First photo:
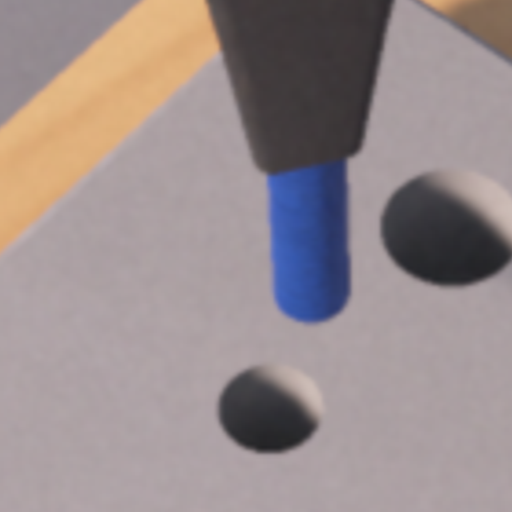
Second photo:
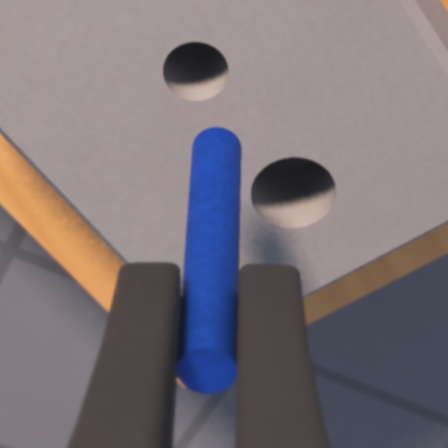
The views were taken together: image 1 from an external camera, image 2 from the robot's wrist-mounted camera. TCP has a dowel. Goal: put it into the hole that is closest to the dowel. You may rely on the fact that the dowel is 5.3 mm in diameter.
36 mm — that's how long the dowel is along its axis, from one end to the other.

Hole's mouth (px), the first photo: (270, 408)
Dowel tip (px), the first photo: (312, 290)
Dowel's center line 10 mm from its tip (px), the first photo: (308, 207)
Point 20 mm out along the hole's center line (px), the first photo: (268, 242)
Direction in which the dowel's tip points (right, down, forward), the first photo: [-0.01, 0.65, 0.76]
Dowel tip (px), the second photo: (216, 148)
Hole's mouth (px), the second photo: (195, 71)
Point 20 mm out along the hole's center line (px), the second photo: (191, 176)
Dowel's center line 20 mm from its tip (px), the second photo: (211, 261)
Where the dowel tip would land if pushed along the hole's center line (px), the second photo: (217, 100)
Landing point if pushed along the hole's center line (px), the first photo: (311, 369)
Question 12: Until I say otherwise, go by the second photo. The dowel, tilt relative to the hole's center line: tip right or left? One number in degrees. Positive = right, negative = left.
1.0
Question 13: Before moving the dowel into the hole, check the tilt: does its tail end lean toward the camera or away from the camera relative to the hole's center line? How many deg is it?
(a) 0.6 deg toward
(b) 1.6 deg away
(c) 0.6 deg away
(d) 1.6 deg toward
d
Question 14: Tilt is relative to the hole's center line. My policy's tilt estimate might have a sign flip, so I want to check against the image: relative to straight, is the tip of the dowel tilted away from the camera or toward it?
The tip is tilted away from the camera.
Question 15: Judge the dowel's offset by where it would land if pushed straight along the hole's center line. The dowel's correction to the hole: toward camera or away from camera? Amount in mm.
Toward camera, 3 mm.
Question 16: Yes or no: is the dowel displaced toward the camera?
No
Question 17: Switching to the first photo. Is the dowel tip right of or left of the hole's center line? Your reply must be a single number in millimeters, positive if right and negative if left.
3
